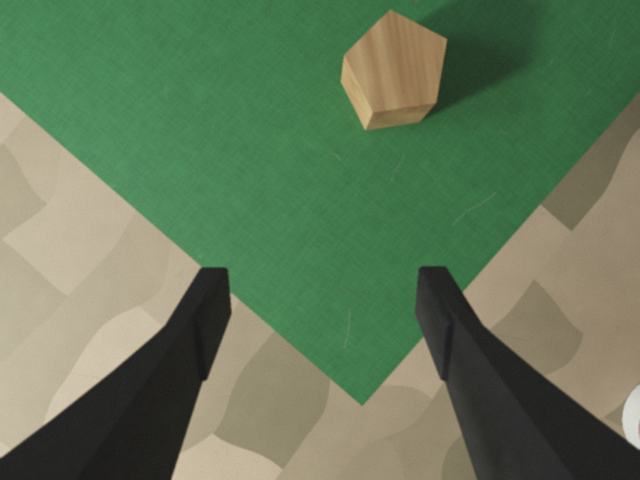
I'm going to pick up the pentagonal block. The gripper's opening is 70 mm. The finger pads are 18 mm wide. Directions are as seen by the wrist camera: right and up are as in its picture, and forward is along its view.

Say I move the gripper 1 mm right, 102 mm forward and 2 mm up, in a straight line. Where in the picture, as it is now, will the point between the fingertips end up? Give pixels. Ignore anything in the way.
(323, 269)

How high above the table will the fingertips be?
27 mm

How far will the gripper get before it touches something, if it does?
All the way
